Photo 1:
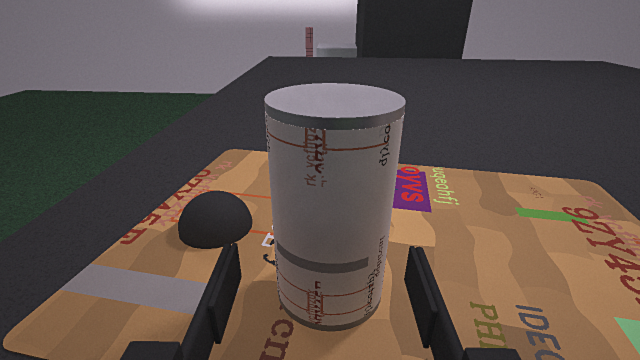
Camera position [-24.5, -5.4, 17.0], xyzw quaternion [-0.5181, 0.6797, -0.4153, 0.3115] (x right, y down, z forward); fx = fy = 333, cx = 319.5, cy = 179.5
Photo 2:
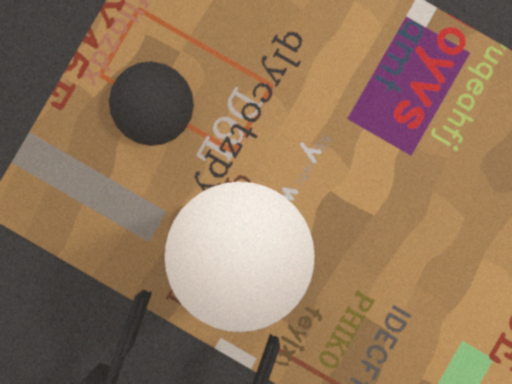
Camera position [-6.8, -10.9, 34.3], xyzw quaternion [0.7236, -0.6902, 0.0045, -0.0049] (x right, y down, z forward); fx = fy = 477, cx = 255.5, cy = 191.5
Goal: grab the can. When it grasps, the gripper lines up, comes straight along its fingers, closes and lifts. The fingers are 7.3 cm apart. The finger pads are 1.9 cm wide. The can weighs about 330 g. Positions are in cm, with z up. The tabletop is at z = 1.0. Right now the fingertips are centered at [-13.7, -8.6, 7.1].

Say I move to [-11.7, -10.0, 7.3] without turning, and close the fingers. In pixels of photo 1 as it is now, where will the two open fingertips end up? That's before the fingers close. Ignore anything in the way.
[265, 226] and [411, 228]

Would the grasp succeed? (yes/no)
no
